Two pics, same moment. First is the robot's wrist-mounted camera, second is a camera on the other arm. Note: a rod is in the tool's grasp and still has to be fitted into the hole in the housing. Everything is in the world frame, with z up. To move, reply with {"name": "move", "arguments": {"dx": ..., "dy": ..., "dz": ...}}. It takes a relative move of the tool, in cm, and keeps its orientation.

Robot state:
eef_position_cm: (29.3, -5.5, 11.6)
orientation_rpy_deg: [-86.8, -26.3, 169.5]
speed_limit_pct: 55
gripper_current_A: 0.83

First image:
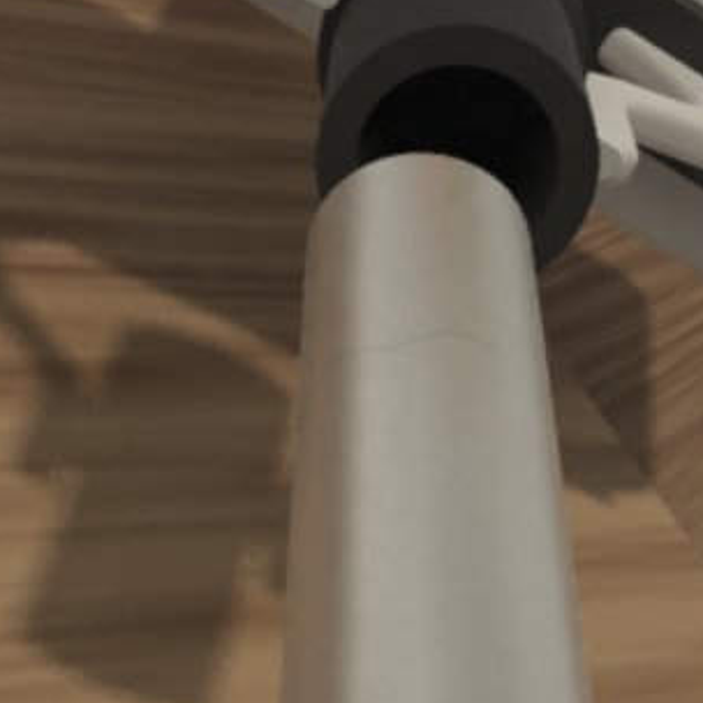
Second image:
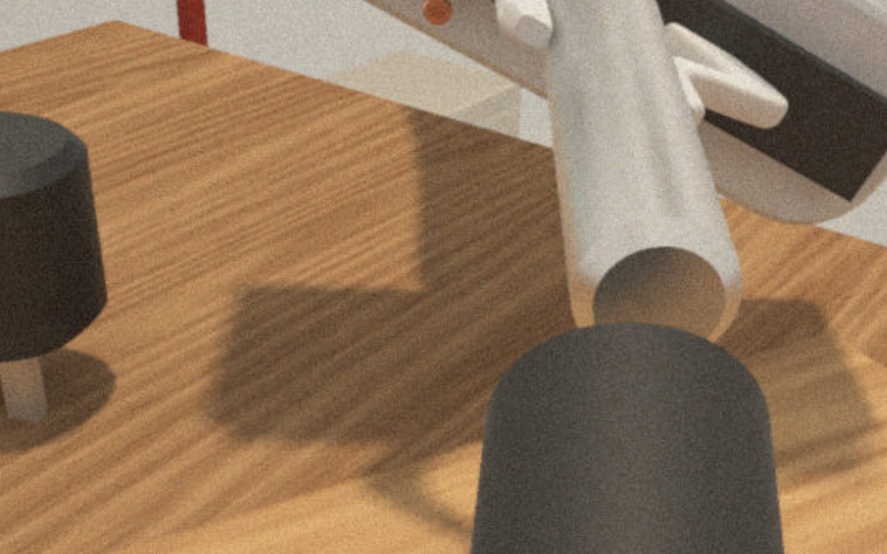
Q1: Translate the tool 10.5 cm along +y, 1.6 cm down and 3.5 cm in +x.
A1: {"name": "move", "arguments": {"dx": 3.5, "dy": 10.5, "dz": -1.6}}
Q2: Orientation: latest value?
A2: [-86.8, -26.3, 169.5]
